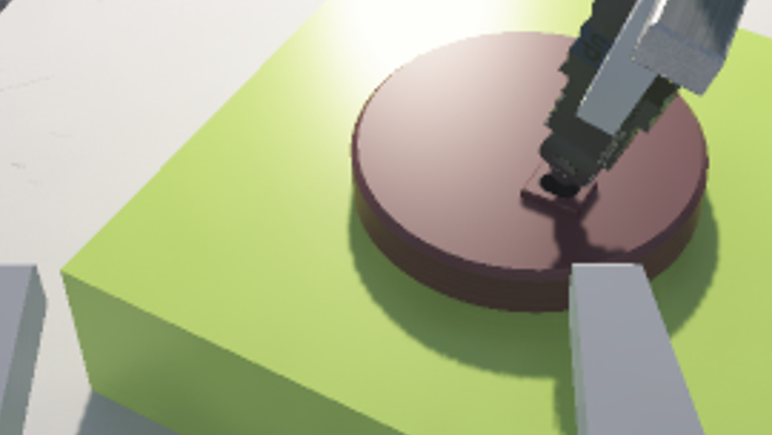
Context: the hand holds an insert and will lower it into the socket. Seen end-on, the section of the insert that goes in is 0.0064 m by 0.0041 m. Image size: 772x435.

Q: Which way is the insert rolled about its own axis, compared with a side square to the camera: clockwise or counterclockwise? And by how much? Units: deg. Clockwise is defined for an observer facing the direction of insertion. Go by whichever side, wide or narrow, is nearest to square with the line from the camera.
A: 7 degrees clockwise

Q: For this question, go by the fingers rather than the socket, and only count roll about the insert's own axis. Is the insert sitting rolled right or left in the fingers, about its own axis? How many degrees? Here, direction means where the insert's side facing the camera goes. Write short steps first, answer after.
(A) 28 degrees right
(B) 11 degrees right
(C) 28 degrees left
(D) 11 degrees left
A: Across its tip, its midline runs from (552, 169) to (571, 183)
Square in the fingers, that would run from (551, 170) to (572, 181)
So it's rolled about 11° left
Final answer: D

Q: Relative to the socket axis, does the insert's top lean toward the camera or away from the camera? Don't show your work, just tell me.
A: Toward

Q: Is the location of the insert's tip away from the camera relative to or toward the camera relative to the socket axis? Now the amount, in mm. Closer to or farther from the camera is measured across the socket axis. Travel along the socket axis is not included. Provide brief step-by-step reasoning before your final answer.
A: Tip at (562, 176), socket at (559, 185)
Gap along the axis ≈ 2.1 mm
Pushed straight in, it lands at (561, 184)
Its miss has a component of 0.8 px away from the camera
Scale that way ≈ 3.87 px/mm
Offset = 0.8 / 3.87 = 0.2 mm
Final answer: 0.2 mm away

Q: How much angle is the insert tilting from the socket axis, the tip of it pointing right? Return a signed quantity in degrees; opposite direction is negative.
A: -14
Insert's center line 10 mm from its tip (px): (578, 148)
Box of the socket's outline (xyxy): [540, 173, 579, 197]
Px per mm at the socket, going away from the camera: 3.9
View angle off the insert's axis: 35 degrees
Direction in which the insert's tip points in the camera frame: [-0.22, 0.49, 0.84]
